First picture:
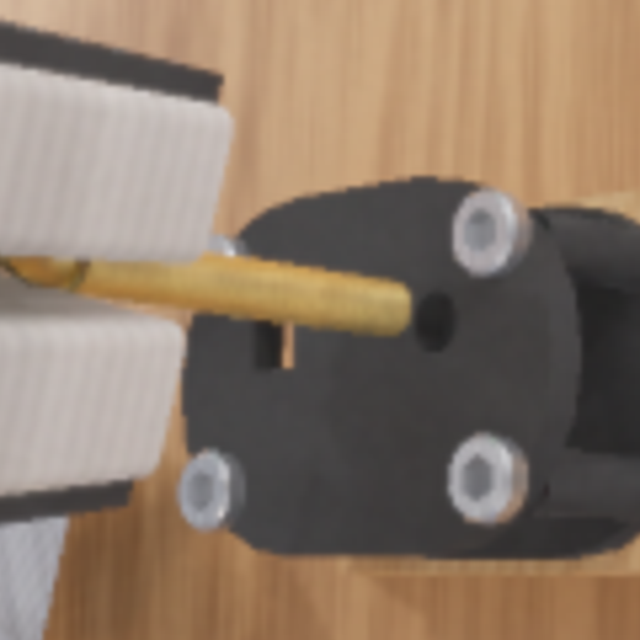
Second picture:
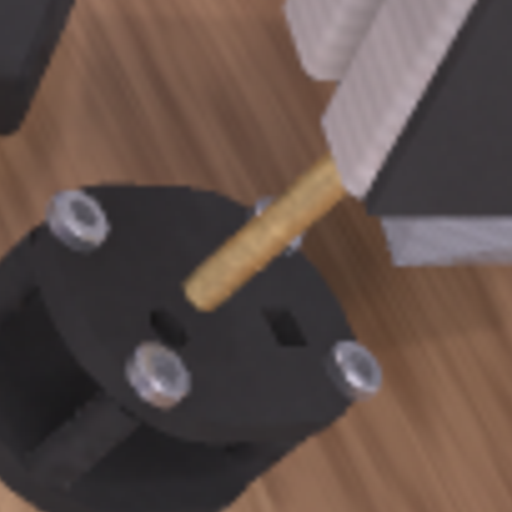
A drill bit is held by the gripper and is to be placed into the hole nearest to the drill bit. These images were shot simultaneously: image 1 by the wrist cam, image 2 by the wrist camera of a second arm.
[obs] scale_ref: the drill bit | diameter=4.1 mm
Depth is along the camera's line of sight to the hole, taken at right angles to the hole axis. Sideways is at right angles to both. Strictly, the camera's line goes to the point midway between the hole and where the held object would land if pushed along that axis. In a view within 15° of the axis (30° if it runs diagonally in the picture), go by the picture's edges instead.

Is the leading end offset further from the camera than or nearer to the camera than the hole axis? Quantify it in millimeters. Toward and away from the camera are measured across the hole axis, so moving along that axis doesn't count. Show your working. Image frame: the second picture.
The second picture: leading end at (197, 296), hole at (168, 327)
The first picture: leading end at (395, 309), hole at (434, 322)
Let g be the gap along the axis, d the offset away from the second picture's camera, and s the offset downward in the second picture
s ≈ -0.4 mm
In the second picture it looks 4.0 mm out along the axis: 0.86 g + 0.51 d = 4.0
In the first picture it looks -0.5 mm across the axis (down is positive): 0.57 d - 0.82 s = -0.5
Solving: g = 5.5 mm, d = -1.5 mm
So: 1.5 mm nearer
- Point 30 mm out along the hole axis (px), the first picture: (106, 277)
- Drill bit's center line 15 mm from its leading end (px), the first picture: (236, 286)
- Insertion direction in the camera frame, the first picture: [0.63, 0.10, 0.77]
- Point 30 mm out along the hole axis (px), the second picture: (387, 132)
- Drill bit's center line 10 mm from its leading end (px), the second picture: (268, 233)
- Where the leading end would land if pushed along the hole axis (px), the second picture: (159, 330)
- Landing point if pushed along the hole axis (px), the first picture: (449, 317)
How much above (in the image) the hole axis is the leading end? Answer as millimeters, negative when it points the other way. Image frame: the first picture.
0.5
